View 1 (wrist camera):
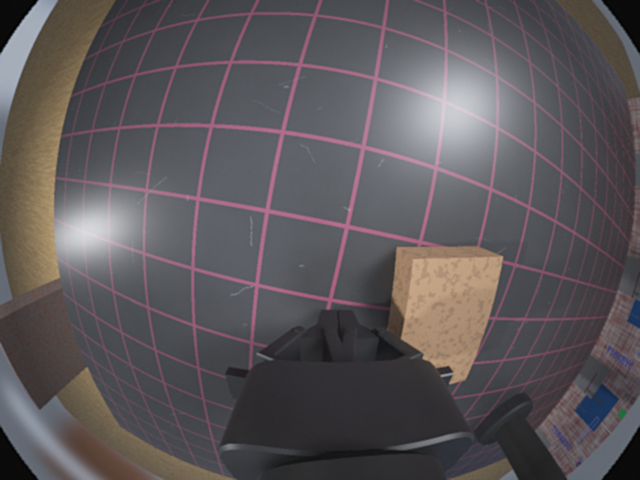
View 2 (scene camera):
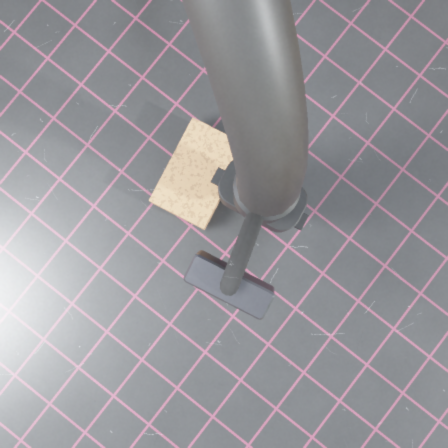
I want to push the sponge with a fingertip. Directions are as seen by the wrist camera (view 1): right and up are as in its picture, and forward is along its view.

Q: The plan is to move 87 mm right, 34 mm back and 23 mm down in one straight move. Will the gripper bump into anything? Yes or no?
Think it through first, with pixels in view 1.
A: Path of the gripper's tip: (336, 321) to (480, 360)
Height above the table: 4 mm to 40 mm
After 18 mm, a finger hits the sponge at (402, 331).
Answer: Yes
